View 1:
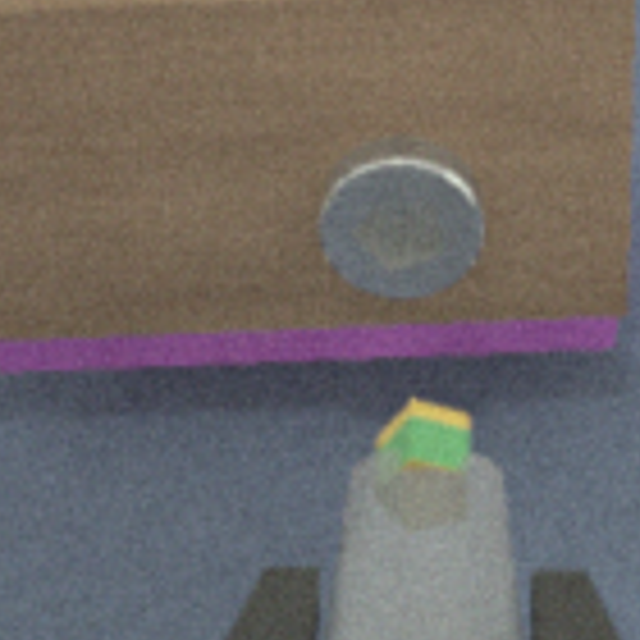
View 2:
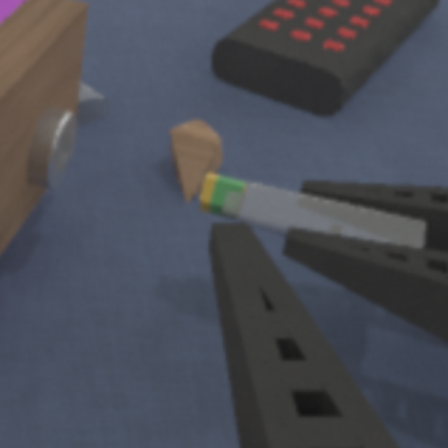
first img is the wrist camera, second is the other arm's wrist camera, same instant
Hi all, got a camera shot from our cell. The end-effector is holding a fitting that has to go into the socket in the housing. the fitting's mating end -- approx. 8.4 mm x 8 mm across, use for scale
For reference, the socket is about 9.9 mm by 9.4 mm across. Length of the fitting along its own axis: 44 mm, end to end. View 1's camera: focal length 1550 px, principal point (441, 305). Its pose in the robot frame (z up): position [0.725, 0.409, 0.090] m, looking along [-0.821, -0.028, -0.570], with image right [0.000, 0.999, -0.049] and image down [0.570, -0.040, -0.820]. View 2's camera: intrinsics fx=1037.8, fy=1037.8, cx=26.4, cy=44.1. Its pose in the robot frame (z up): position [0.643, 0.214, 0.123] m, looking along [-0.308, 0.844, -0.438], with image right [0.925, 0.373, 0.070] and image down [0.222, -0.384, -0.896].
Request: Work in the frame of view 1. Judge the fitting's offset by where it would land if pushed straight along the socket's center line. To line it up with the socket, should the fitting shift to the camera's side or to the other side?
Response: the camera's side
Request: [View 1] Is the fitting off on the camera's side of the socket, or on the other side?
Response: the other side
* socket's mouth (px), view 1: (401, 233)
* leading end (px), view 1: (427, 435)
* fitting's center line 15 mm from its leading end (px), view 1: (425, 551)
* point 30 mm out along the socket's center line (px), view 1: (393, 409)
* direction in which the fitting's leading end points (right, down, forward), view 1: [0.00, -0.57, 0.82]
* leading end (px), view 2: (203, 190)
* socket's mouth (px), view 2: (63, 151)
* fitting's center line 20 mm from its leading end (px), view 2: (297, 216)
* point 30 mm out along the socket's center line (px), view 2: (196, 187)
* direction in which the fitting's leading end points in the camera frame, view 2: [-0.92, -0.22, 0.31]
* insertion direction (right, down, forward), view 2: [-0.92, -0.22, 0.31]
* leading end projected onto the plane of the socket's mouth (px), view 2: (67, 153)
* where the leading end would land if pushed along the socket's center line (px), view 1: (429, 249)
